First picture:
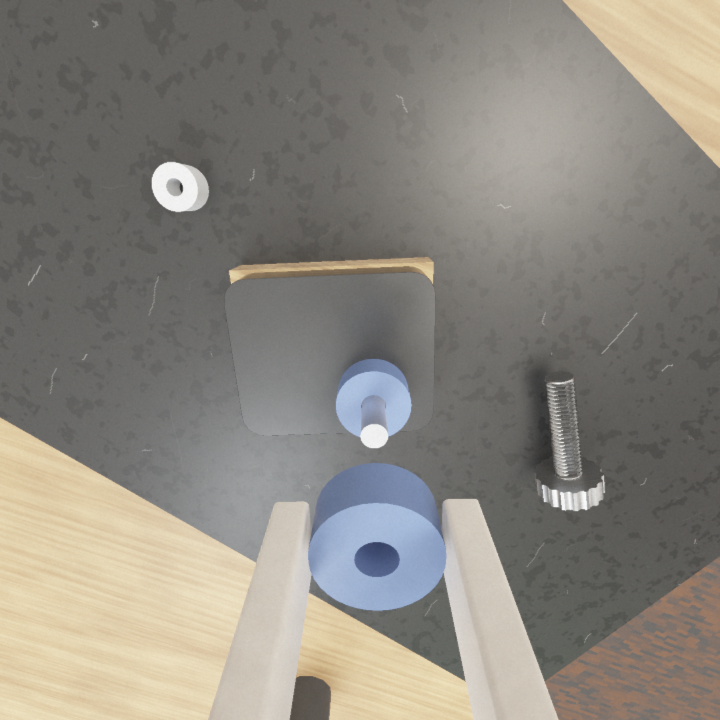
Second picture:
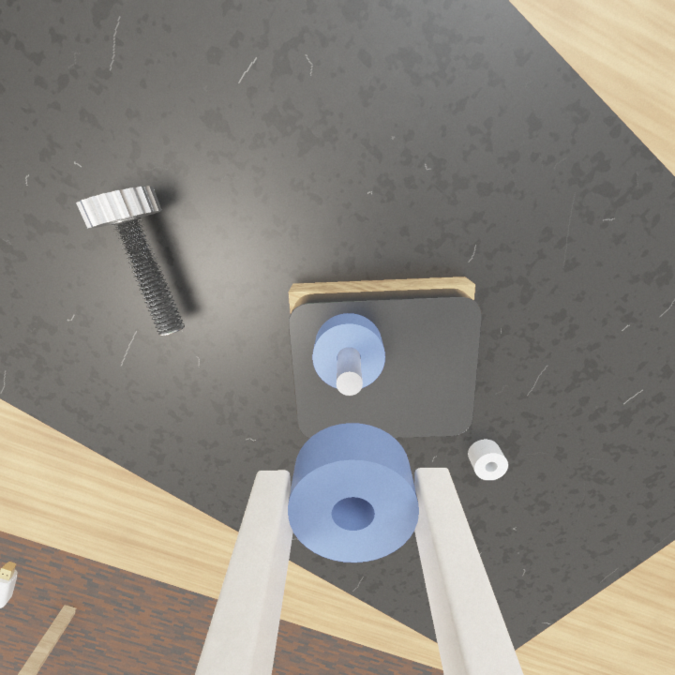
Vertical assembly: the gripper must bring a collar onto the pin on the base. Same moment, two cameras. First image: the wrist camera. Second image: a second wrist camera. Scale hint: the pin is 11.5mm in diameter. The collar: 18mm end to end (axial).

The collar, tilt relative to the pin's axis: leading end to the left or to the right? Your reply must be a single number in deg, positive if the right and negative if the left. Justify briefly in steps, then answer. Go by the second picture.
Leading end at (352, 471)
10 mm back along its center line: (352, 494)
If it were straight, that would be at (352, 494)
The difference has a component of 0.0 px to the left
At about 3.41 px/mm, that's 0.0 / 3.41 = 0.0 mm
Its rear end leans asin(0.0 / 10) = 0° that way
=> 0
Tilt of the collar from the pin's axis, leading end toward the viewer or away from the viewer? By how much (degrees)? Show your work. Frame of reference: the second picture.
Leading end at (352, 471)
10 mm back along its center line: (352, 494)
If it were straight, that would be at (352, 494)
The difference has a component of 0.0 px toward the viewer
At about 2.71 px/mm, that's 0.0 / 2.71 = 0.0 mm
Its rear end leans asin(0.0 / 10) = 0° that way
=> 0 degrees
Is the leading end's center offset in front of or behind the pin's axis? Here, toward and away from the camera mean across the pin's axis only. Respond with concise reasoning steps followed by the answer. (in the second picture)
The second picture: leading end at (352, 471), pin at (349, 383)
The first picture: leading end at (375, 513), pin at (374, 436)
Let g be the gap along the axis, d the offset away from the second picture's camera, and s the offset to the right in the second picture
s ≈ 0.2 mm
In the second picture it looks 27.7 mm out along the axis: 0.46 g + 0.89 d = 27.7
In the first picture it looks 22.9 mm out along the axis: 0.51 g - 0.86 d = 22.9
Solving: g = 52.0 mm, d = 4.2 mm
=> behind
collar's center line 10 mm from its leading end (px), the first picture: (376, 538)
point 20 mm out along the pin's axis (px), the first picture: (375, 463)
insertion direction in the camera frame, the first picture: [0.02, -0.35, 0.94]
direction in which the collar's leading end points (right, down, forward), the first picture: [0.02, -0.35, 0.94]
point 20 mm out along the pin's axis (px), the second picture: (349, 407)
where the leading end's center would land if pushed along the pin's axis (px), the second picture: (350, 392)
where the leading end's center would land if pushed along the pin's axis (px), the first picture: (373, 427)
